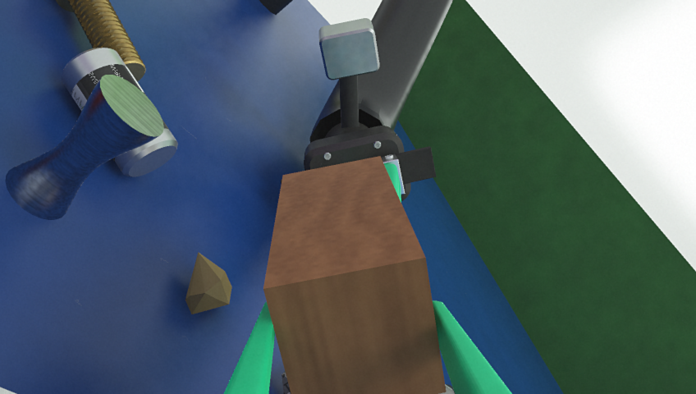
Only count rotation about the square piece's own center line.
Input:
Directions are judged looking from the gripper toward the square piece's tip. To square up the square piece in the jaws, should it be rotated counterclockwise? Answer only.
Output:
No
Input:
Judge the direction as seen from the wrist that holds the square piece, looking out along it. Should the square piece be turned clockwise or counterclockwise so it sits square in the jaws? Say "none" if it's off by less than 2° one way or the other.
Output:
Clockwise
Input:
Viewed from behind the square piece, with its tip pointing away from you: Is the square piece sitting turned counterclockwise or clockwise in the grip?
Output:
Counterclockwise
